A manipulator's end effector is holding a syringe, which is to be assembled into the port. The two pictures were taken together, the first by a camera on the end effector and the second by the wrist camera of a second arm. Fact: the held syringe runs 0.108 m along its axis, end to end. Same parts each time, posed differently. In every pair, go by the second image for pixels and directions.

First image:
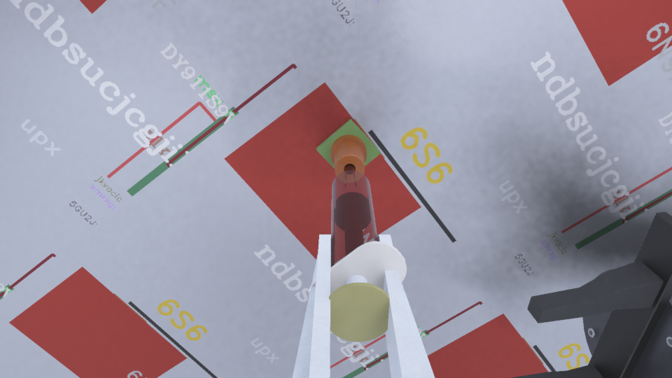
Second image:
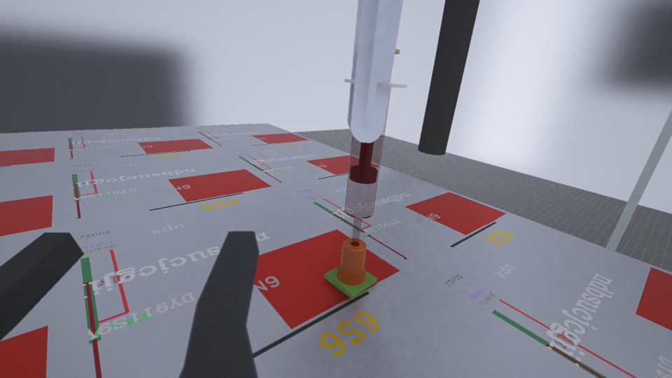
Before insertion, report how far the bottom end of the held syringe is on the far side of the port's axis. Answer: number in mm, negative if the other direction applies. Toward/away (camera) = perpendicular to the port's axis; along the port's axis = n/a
0.0
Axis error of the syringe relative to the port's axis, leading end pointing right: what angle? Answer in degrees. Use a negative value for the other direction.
0

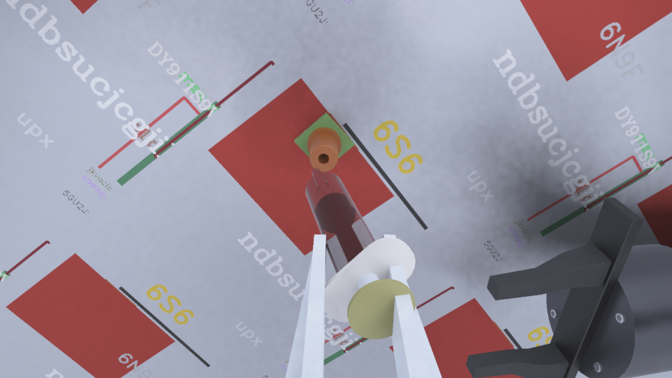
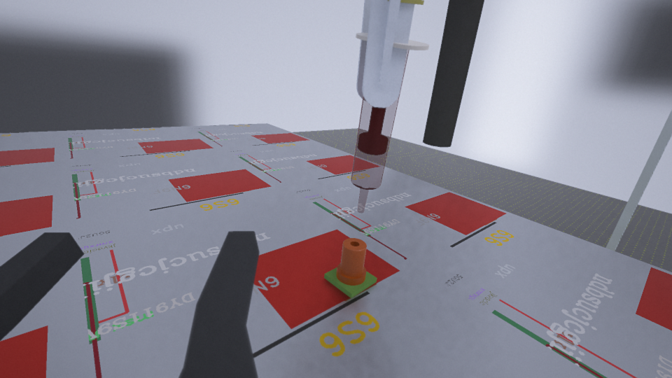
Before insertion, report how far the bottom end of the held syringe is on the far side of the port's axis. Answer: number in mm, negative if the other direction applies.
3.5
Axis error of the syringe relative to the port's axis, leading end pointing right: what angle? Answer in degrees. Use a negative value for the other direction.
-2

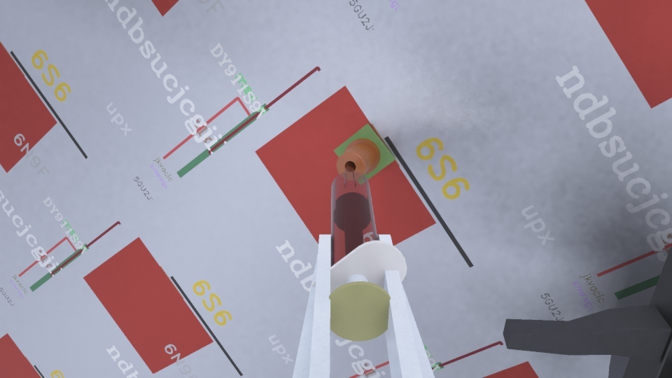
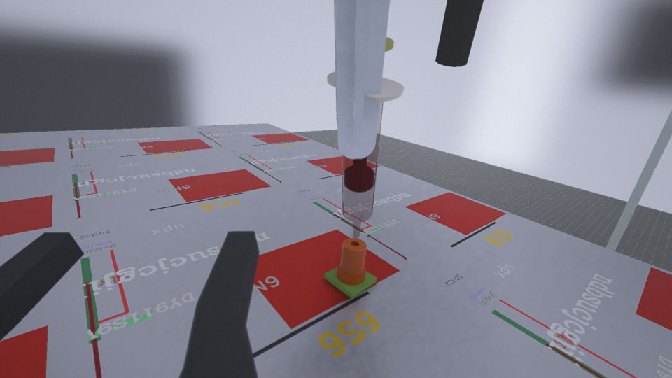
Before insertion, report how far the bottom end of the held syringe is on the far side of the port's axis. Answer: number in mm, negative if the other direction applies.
-1.4
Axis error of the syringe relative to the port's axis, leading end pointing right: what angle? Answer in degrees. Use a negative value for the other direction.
3

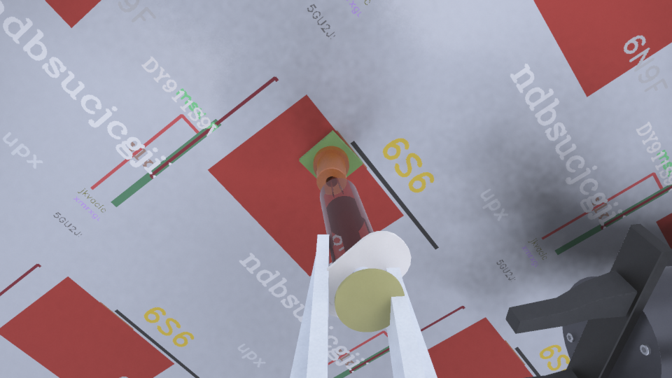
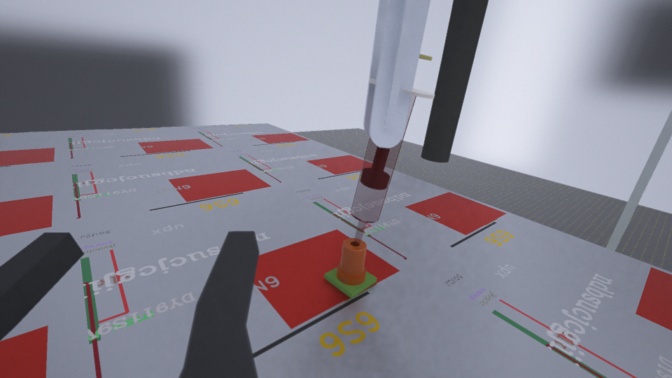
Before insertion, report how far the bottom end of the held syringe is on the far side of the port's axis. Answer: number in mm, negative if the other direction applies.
-1.1
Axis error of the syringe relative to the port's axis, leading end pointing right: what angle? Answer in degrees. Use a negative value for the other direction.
-7

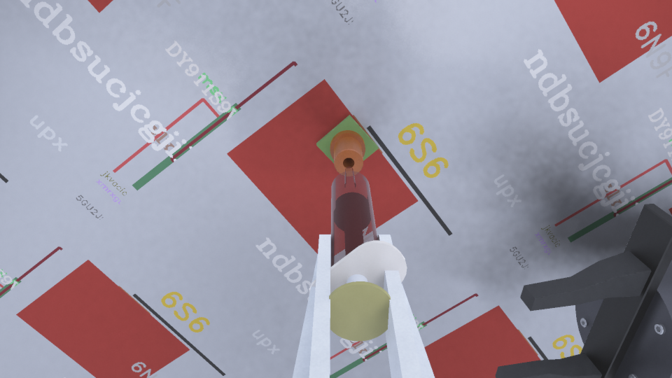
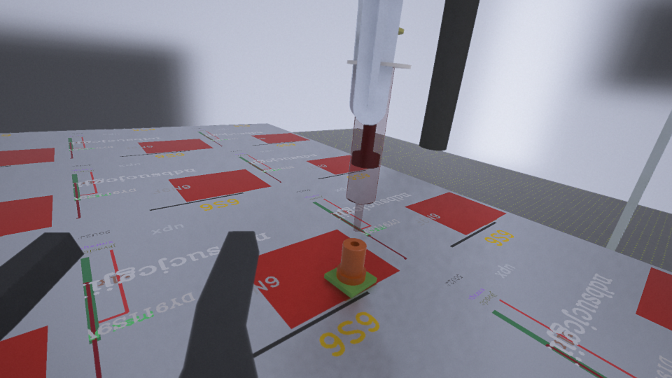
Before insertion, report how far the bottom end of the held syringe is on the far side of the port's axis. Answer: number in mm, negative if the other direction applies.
0.0
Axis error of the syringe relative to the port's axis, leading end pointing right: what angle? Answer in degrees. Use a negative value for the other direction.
0

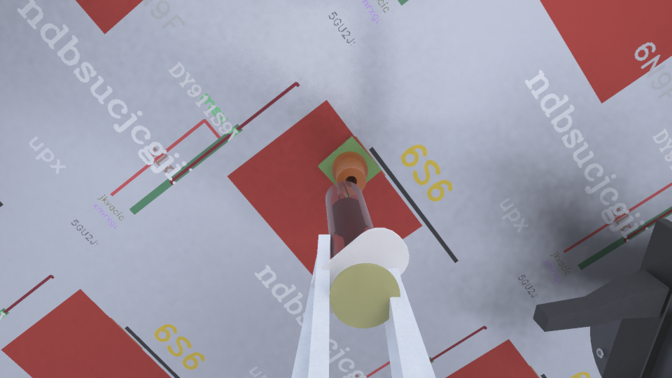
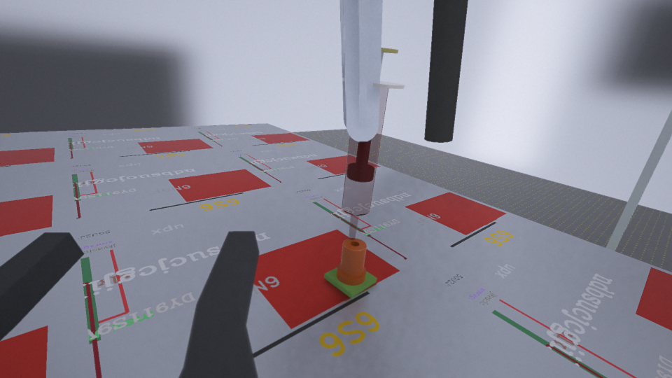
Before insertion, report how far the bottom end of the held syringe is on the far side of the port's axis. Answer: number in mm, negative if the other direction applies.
4.5
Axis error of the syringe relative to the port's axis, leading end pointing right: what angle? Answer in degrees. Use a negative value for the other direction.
-1
